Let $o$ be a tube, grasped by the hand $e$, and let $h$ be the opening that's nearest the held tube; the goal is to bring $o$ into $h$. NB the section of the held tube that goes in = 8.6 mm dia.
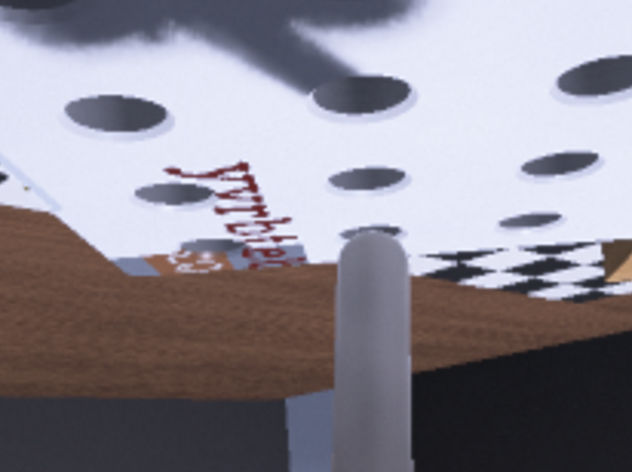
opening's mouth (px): (362,101)
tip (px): (373,237)
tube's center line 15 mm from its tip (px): (372,345)
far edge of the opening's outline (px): (363,120)
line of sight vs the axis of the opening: 66 deg
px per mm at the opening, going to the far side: 3.3
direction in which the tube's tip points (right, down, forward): [0.00, -0.90, 0.44]
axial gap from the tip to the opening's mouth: 19.1 mm
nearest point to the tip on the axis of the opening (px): (373,246)
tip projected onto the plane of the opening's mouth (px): (361,87)
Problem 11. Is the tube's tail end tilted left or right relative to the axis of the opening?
left
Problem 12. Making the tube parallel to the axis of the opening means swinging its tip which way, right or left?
left
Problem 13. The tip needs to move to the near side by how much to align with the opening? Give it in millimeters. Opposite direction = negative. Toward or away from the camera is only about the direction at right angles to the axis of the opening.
-4.0
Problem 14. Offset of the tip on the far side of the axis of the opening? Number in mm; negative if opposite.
-4.0
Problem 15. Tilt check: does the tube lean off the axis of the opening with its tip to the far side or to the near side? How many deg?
20 deg to the far side
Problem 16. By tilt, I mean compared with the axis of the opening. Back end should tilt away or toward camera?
away
